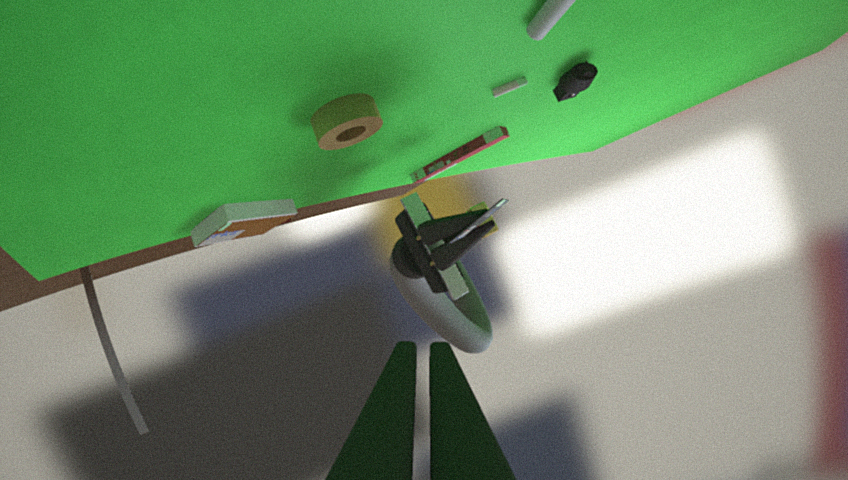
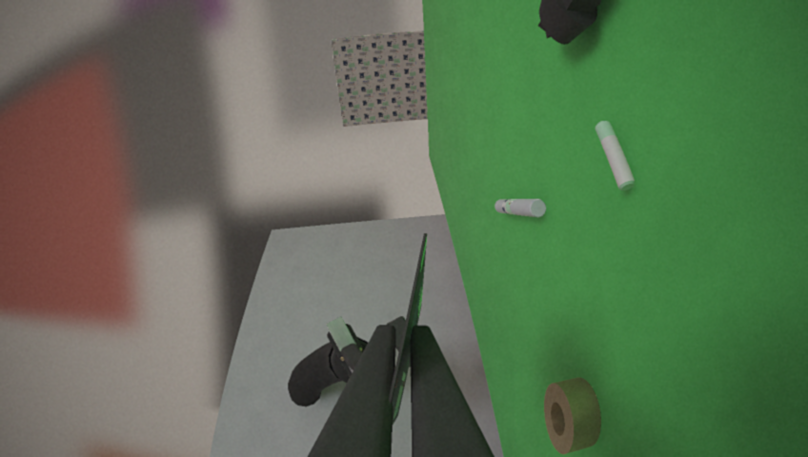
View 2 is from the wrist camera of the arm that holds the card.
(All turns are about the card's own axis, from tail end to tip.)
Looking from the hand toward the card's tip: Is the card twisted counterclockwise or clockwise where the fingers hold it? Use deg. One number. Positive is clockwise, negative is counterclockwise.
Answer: +11.2

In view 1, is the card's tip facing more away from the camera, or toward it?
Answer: toward

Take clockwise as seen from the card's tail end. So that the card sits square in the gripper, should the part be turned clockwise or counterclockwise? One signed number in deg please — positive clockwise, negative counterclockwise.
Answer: -11.2
